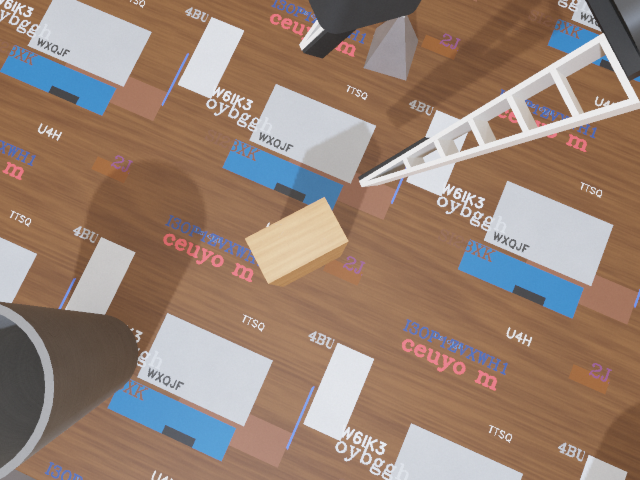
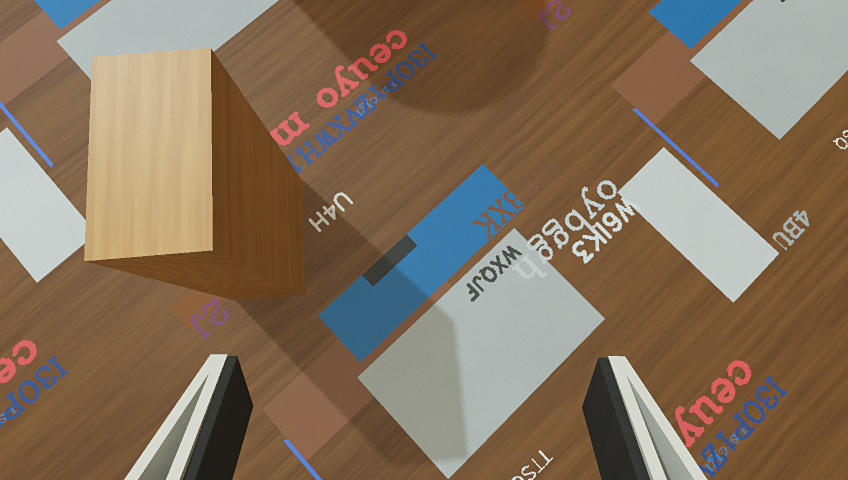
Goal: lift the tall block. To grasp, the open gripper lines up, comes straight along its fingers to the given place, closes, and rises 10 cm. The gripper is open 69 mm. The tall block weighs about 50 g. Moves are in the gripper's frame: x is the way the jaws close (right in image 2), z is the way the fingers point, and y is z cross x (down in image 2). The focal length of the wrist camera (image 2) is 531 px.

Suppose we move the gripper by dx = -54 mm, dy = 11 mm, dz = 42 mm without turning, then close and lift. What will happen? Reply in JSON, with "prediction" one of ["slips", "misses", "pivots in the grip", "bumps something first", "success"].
{"prediction": "success"}

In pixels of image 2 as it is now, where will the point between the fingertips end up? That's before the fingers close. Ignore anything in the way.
(223, 279)
